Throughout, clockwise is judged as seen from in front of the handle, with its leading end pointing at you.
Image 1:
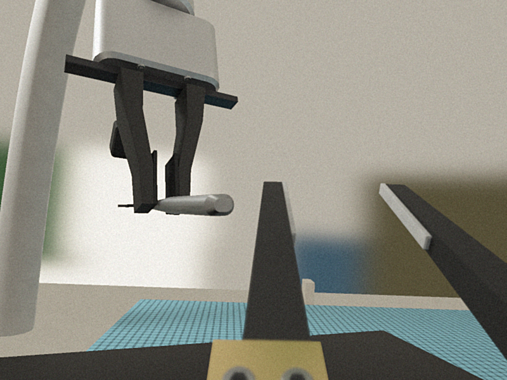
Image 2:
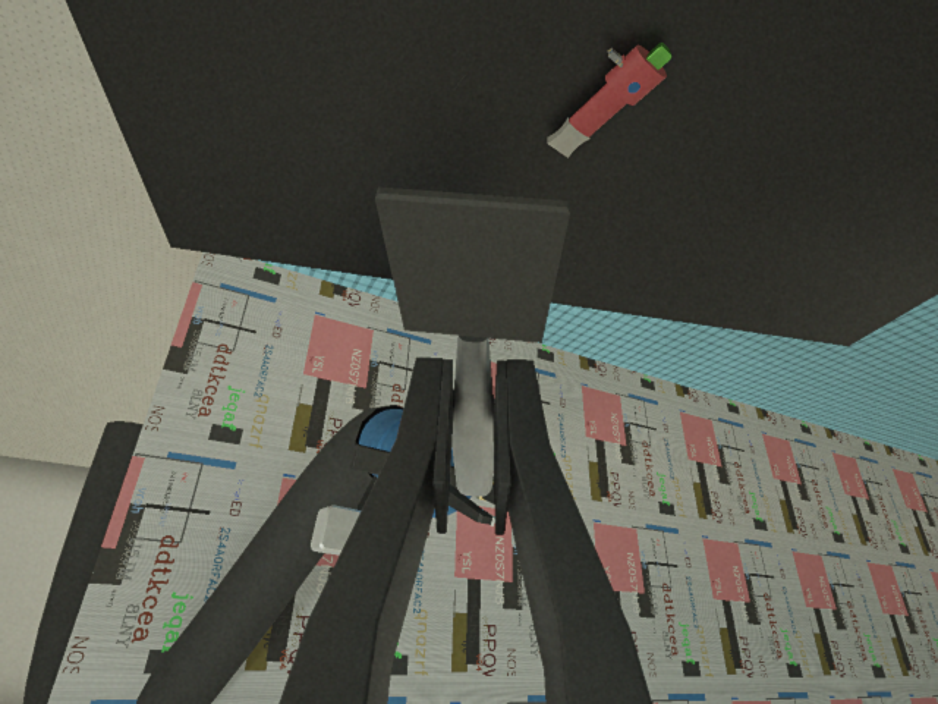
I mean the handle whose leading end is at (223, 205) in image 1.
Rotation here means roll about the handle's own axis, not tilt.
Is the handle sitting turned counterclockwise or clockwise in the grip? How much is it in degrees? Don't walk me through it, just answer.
Counterclockwise, 5°
